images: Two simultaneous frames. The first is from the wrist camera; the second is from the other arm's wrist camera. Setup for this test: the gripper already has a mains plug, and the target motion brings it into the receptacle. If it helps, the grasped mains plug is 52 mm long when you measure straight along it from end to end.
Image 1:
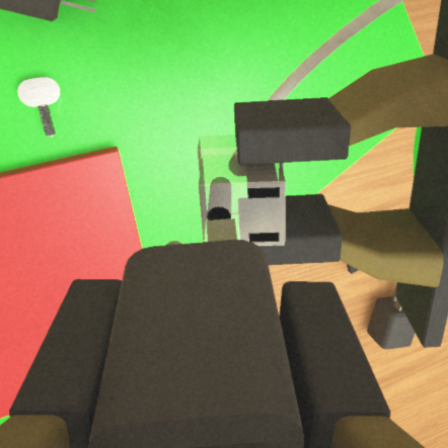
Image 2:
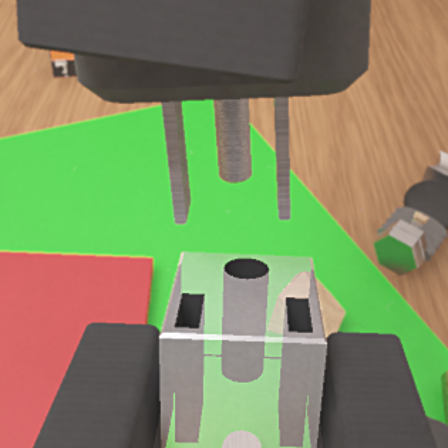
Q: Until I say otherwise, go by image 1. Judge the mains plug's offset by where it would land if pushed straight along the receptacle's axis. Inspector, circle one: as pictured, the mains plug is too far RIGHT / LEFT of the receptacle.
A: Left
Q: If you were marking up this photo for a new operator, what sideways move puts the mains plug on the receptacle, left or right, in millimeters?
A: Right, 9.8 mm
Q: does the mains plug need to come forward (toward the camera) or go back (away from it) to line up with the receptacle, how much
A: forward, 2.9 mm
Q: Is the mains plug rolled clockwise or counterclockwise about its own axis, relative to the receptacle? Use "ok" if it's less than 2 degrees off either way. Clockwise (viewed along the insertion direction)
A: ok
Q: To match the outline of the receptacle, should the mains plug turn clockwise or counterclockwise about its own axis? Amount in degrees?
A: clockwise, 1 degree
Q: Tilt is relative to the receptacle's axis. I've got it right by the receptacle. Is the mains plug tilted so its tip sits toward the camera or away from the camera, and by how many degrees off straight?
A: Tip toward the camera, 4°
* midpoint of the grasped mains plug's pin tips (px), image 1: (200, 245)
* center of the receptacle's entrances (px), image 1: (242, 216)
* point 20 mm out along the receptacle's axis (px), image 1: (244, 267)
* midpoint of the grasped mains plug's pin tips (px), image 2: (234, 195)
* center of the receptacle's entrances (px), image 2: (245, 290)
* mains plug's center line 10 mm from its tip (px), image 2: (230, 124)
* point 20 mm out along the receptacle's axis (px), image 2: (252, 134)
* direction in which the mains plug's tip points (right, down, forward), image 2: [0.04, 0.90, 0.44]
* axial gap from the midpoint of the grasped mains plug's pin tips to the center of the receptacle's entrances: 8.7 mm
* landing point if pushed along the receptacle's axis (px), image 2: (232, 253)
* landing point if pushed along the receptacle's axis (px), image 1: (202, 224)
